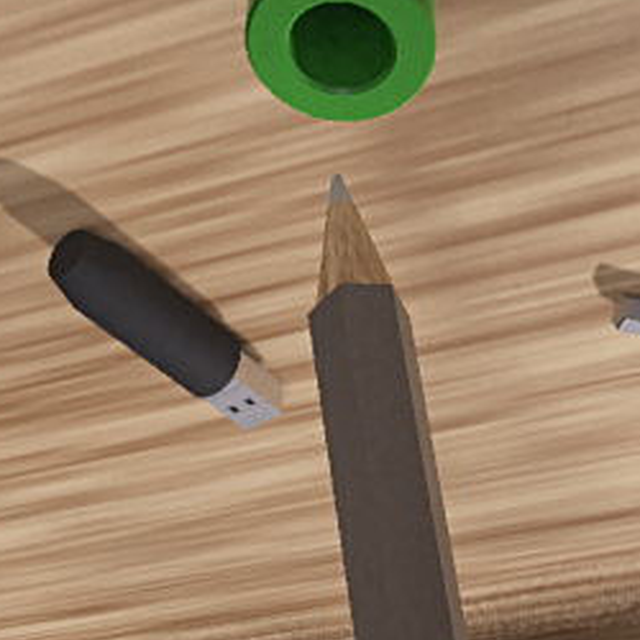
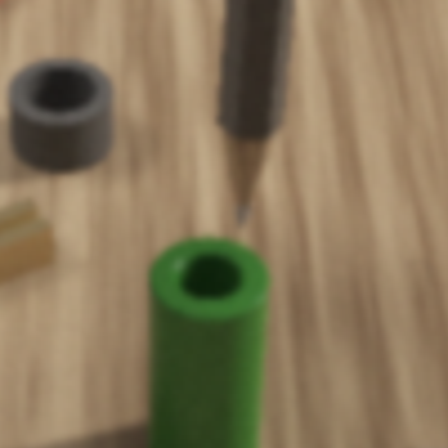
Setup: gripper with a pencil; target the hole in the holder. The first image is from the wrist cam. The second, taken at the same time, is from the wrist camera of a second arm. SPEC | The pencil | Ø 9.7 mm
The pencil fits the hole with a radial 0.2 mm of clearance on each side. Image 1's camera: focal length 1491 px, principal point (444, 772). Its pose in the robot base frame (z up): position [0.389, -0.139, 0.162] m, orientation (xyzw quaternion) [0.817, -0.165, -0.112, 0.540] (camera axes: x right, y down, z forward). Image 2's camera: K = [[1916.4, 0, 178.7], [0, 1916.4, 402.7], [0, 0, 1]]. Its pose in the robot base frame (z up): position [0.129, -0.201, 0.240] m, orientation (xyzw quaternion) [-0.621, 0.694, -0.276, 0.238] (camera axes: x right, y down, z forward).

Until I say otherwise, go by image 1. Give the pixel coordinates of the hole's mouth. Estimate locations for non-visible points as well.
(340, 49)
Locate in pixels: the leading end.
(336, 177)
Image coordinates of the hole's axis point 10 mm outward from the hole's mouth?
(337, 126)
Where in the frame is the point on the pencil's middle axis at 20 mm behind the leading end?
(363, 341)
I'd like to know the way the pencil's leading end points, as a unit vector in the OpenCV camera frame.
[-0.15, -0.91, 0.39]
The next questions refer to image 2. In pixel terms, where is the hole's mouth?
(209, 275)
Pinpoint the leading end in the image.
(241, 226)
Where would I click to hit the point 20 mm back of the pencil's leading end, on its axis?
(251, 106)
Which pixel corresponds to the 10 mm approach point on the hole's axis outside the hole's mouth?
(210, 226)
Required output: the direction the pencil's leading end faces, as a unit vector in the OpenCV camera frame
[-0.05, 0.78, 0.62]
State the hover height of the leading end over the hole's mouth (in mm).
11.6
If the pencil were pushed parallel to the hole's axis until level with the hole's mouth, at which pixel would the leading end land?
(238, 283)
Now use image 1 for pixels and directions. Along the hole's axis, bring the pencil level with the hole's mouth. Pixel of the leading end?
(340, 89)
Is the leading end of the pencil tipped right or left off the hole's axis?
Left
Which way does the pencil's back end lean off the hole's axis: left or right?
Right
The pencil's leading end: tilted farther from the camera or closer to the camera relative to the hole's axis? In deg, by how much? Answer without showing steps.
1.2 degrees farther
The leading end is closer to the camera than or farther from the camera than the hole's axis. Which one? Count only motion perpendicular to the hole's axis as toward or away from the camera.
Farther
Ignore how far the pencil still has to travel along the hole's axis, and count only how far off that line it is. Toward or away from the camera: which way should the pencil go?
Toward the camera
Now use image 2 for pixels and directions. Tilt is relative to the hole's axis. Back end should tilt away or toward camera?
toward
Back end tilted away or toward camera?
away
